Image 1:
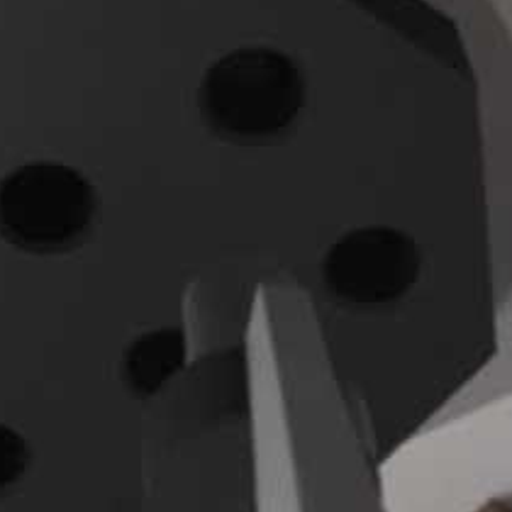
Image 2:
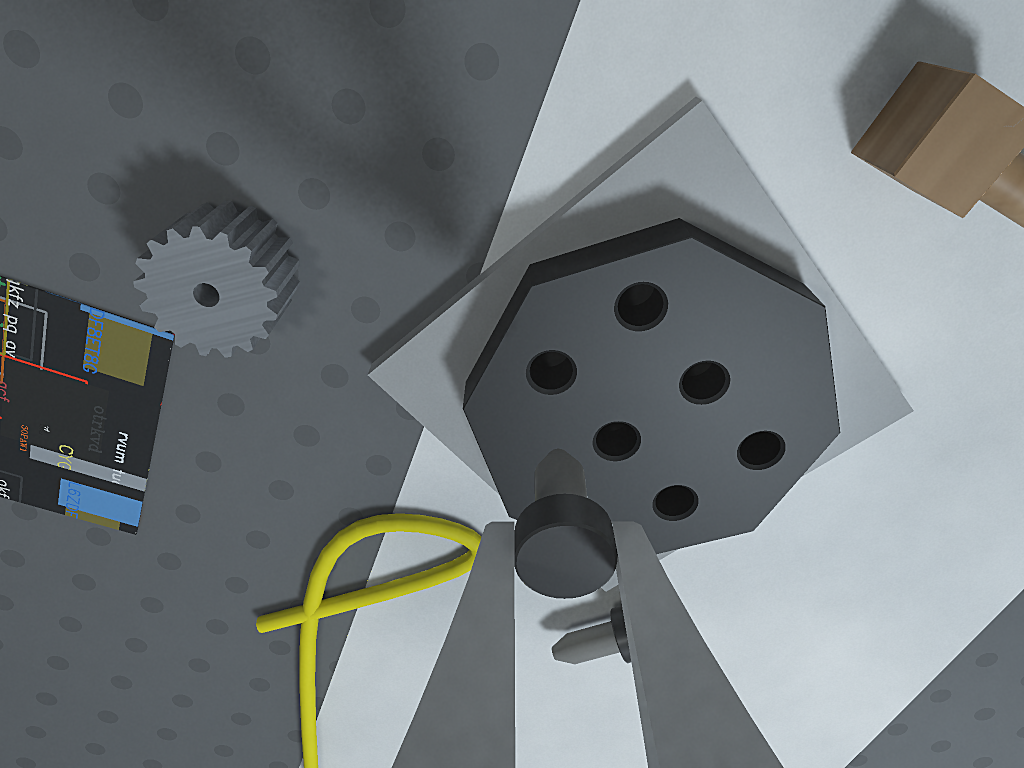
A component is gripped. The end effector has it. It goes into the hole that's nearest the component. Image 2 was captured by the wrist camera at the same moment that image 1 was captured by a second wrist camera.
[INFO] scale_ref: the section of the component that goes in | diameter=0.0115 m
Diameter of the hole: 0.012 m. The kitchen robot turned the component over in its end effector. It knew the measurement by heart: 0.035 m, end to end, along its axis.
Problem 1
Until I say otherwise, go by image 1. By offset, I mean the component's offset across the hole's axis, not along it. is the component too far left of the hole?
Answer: yes
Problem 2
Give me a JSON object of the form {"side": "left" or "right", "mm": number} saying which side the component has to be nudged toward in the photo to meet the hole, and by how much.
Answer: {"side": "right", "mm": 4.0}
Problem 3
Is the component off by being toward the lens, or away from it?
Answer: Toward the lens, 1.0 mm.
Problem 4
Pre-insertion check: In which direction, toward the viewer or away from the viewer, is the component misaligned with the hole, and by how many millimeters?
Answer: Toward the viewer, 1.0 mm
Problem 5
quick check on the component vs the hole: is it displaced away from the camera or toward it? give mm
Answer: toward the camera, 1.0 mm
